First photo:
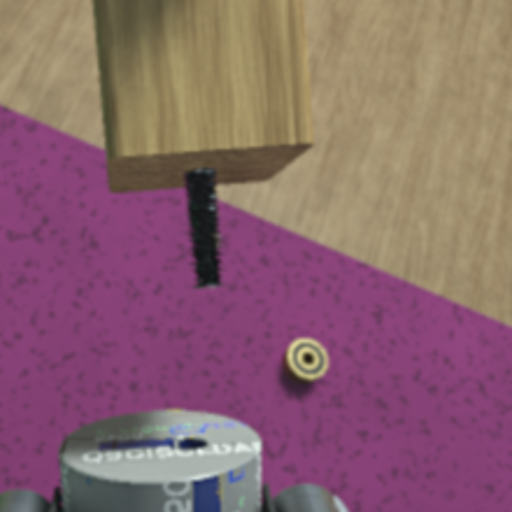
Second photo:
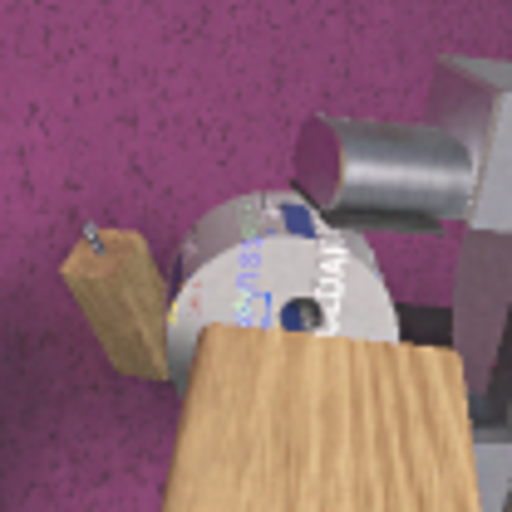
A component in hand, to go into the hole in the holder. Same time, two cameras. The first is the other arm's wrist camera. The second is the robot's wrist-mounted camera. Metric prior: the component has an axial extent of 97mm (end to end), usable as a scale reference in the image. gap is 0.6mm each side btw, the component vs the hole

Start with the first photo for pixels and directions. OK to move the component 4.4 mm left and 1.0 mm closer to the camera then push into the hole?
Not yet. Tilt the component's rear end 3 deg right and 7 deg closer to the camera, pivoting on its leading end. Then make that move, and slide it straight in.
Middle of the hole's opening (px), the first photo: (188, 443)
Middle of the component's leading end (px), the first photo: (209, 287)
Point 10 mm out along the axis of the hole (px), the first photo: (186, 390)
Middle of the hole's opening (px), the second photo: (300, 318)
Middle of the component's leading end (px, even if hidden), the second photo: (320, 372)
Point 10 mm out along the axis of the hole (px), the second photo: (306, 345)
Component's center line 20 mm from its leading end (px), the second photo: (316, 448)
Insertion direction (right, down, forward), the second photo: [-0.08, -0.44, 0.89]
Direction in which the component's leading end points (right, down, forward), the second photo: [0.04, -0.47, 0.88]
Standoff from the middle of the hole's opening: 28.3 mm
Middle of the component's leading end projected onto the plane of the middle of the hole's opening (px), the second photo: (301, 292)
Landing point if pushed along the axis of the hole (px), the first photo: (212, 440)
